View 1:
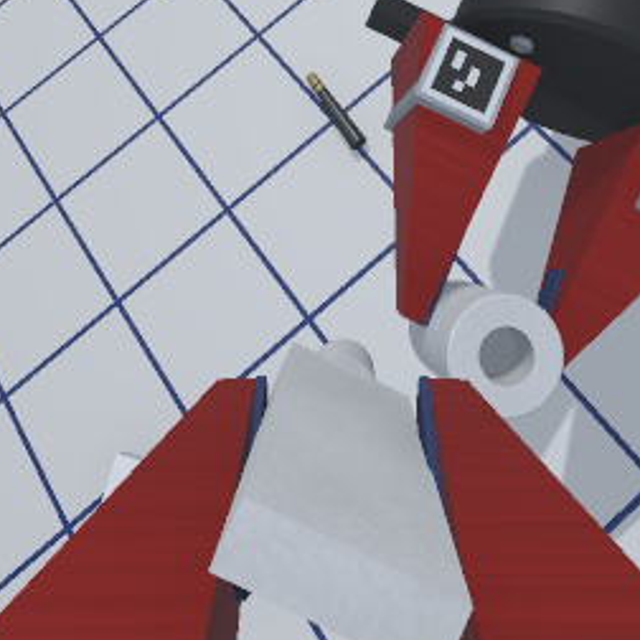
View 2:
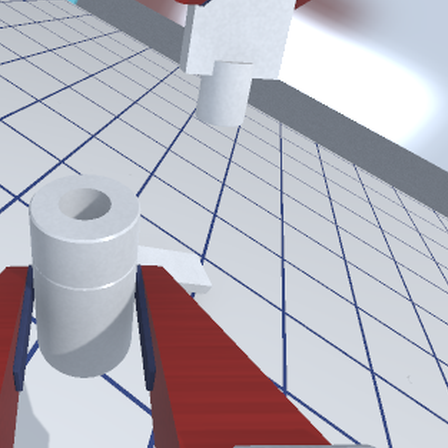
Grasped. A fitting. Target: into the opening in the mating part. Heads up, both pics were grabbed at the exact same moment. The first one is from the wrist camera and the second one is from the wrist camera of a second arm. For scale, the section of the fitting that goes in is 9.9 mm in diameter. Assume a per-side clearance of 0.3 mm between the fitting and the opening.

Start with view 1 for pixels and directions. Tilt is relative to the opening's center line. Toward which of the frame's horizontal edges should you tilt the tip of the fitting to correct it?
Toward the bottom edge

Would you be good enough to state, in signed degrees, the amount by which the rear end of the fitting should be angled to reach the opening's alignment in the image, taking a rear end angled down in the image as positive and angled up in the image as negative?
-4°

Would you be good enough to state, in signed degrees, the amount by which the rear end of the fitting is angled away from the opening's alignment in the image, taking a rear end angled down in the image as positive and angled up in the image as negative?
+4°

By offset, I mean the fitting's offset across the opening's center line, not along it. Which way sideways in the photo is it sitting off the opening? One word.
left

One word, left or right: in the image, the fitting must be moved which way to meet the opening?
right

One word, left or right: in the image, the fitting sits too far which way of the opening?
left

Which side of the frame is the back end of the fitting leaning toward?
Left

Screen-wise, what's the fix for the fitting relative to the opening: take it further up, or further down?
Take it further down on the screen.

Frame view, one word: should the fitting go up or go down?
down
